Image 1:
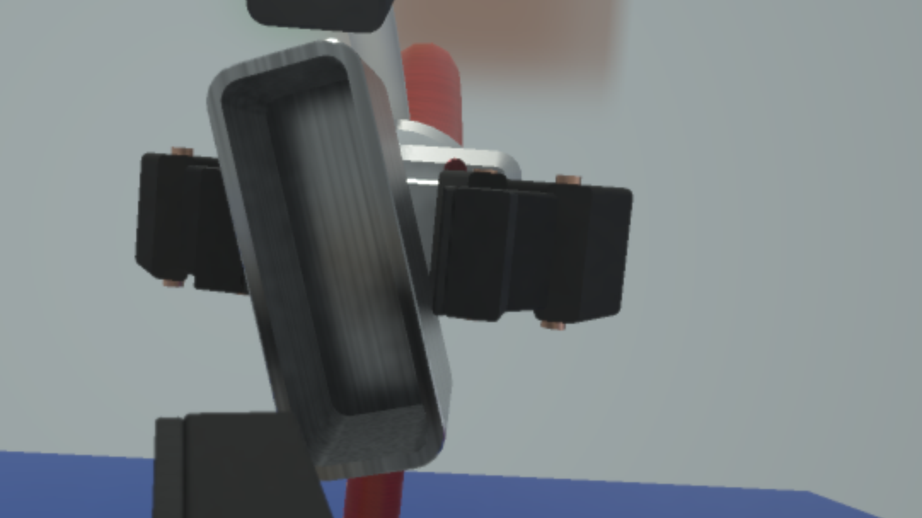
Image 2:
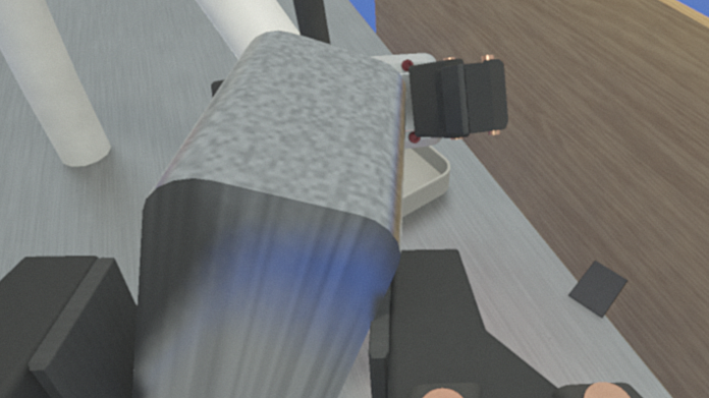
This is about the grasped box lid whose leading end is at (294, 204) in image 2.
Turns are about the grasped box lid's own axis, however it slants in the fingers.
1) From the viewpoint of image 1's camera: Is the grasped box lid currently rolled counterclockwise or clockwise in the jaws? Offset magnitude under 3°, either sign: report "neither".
counterclockwise
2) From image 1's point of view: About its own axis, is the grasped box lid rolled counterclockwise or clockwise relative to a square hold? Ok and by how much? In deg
18° counterclockwise
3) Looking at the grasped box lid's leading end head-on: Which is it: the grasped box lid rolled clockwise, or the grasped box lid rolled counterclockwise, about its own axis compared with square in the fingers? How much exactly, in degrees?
18° counterclockwise
